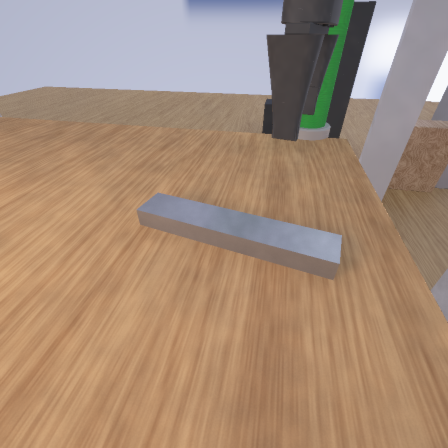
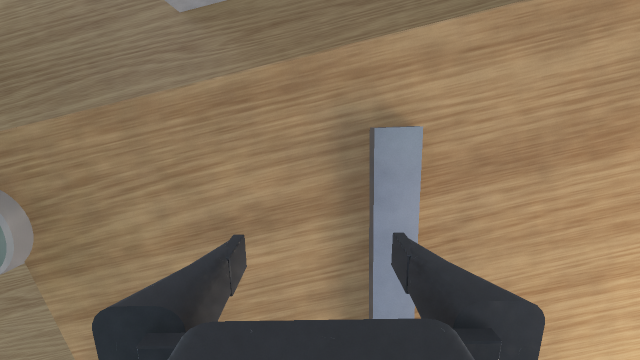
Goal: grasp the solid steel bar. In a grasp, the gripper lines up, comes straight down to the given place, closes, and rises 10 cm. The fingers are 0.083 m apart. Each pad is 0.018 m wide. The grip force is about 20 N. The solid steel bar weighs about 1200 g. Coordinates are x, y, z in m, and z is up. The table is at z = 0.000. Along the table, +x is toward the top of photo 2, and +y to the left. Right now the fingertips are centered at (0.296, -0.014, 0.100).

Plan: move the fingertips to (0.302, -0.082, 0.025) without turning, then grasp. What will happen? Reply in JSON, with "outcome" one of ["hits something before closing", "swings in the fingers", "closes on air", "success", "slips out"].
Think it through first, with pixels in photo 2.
Open fingertips: (349, 201) and (448, 200)
Their height above the table: 0.025 m
Way in: clear.
Between the pads: nothing. They close 0.005 m short of it.
Answer: {"outcome": "closes on air"}

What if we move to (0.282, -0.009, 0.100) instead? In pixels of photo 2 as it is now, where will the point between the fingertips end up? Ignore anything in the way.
(310, 273)

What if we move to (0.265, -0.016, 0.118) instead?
(322, 321)
